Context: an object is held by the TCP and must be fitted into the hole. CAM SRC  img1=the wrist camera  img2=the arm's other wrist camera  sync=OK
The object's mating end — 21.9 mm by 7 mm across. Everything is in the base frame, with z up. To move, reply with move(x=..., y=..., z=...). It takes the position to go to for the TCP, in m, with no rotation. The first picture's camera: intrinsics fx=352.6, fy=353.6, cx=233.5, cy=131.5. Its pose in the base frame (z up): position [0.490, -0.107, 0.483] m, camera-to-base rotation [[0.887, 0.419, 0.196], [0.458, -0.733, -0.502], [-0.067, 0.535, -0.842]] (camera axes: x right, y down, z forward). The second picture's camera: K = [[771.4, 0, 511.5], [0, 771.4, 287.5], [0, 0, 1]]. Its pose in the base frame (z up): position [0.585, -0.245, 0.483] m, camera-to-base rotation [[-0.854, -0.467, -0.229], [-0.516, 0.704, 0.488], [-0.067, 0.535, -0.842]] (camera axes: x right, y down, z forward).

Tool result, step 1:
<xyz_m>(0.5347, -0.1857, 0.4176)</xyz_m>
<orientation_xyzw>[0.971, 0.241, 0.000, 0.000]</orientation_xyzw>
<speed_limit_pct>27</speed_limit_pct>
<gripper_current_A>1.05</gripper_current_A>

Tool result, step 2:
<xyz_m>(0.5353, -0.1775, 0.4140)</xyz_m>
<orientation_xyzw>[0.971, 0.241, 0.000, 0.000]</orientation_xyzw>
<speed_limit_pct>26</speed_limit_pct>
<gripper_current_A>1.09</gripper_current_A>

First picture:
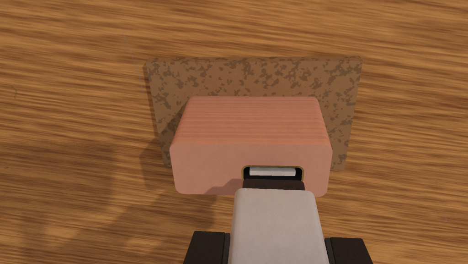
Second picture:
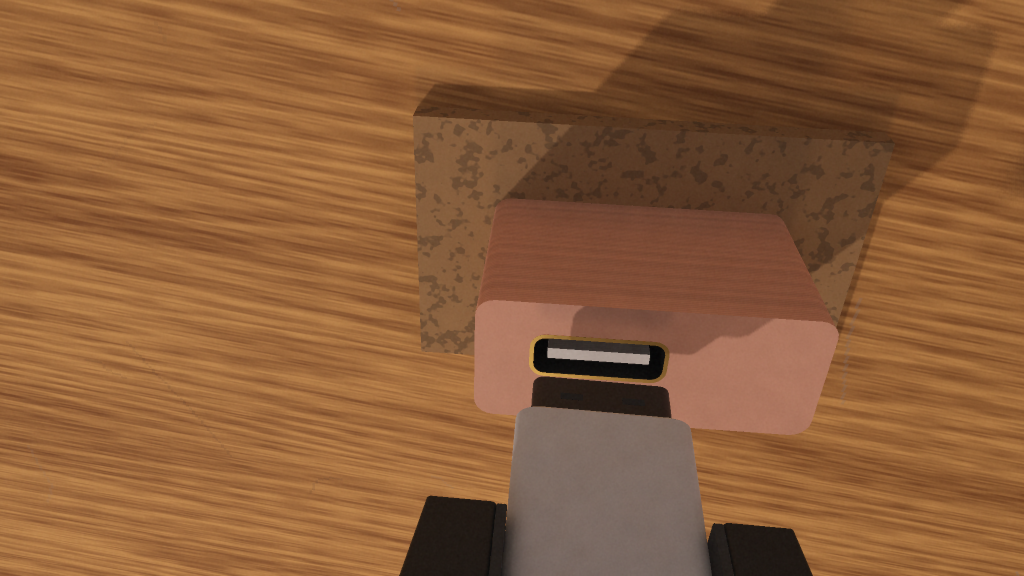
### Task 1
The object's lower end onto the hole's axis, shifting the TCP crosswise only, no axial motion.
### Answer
move(x=0.5358, y=-0.1784, z=0.4140)
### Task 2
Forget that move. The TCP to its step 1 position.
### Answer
move(x=0.5347, y=-0.1857, z=0.4176)
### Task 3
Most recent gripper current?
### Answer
1.09 A
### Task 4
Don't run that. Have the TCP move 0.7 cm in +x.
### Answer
move(x=0.5423, y=-0.1775, z=0.4140)
